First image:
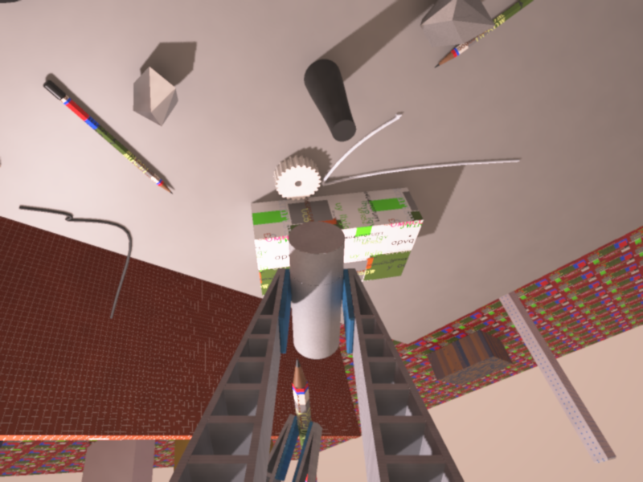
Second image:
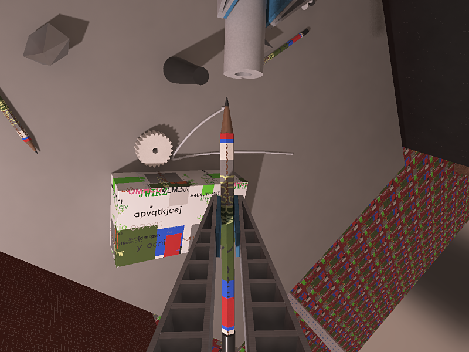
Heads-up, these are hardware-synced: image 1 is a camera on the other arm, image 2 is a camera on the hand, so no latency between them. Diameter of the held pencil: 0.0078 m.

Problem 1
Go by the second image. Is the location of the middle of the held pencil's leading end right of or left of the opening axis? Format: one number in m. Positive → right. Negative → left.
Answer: -0.0080

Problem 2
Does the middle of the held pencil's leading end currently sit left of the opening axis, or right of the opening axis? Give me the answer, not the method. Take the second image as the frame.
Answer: left

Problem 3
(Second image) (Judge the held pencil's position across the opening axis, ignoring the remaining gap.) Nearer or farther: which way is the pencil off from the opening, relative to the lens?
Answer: Nearer

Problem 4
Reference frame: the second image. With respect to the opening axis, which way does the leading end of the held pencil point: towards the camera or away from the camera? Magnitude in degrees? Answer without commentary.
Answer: 0.5° towards

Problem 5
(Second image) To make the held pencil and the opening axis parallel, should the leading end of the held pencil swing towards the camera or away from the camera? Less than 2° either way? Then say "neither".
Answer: neither

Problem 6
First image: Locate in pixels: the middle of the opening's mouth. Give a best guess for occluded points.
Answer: [316, 339]

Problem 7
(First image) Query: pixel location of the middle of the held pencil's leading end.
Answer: [297, 359]

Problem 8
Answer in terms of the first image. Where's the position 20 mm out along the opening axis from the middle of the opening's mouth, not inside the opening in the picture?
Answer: [316, 367]

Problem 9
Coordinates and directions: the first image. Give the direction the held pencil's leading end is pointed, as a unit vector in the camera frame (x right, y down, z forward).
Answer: [-0.04, -0.82, -0.57]

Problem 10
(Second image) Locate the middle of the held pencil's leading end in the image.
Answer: [226, 97]

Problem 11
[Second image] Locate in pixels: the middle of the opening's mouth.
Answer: [243, 74]

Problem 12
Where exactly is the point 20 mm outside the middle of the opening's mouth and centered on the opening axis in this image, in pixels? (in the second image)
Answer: [241, 113]

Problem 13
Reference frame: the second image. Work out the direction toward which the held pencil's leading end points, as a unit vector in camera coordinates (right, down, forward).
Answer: [-0.01, -0.99, -0.13]

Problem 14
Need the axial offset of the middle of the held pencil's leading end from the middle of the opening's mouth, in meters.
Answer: 0.0127

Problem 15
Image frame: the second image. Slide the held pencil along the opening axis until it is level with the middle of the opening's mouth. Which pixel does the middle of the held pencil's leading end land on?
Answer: [227, 71]

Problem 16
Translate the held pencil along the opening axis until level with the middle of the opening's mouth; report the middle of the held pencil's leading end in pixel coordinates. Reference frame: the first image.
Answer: [296, 341]

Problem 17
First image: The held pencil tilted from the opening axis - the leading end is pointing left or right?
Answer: left

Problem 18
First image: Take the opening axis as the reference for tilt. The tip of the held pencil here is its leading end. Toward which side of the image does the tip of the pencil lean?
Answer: Left
